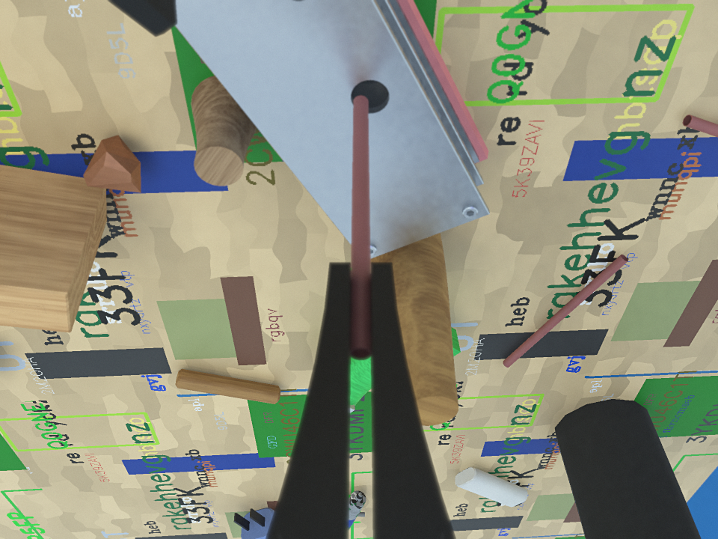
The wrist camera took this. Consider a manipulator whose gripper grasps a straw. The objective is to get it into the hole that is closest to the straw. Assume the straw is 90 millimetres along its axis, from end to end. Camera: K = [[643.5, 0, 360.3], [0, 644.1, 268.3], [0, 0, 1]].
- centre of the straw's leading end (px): [360, 102]
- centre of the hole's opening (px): [370, 97]
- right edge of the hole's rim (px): [389, 96]
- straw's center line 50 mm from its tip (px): [360, 217]
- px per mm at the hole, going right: 3.3
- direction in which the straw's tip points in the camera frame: [0.00, -0.74, 0.67]
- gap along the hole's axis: 2.3 mm
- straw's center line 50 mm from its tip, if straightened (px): [360, 217]
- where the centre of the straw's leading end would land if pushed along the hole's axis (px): [360, 97]

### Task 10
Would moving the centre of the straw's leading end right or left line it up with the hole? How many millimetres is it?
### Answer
right, 2.8 mm
